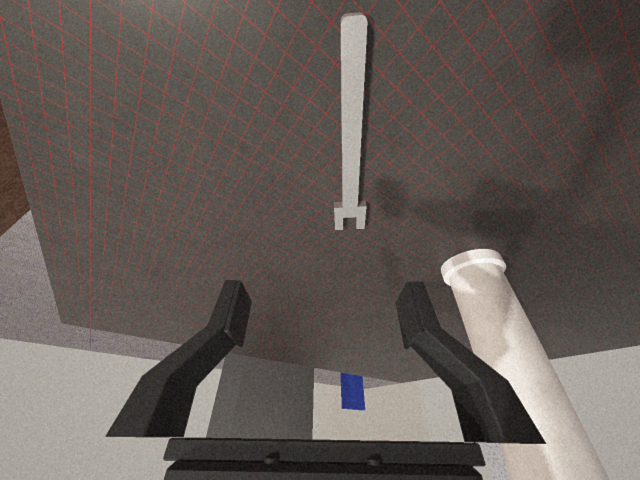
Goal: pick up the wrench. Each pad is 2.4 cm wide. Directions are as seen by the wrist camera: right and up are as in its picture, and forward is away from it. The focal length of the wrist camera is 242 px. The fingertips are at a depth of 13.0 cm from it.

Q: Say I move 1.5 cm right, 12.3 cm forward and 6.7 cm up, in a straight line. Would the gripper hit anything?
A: No.

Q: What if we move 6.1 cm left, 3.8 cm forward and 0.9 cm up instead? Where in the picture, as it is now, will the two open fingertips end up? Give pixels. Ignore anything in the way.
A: (175, 266) and (293, 267)

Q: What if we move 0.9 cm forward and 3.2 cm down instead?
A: (251, 343) and (395, 345)

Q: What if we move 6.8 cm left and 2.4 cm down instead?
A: (120, 335) and (271, 337)

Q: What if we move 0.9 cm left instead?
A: (230, 291) and (382, 292)
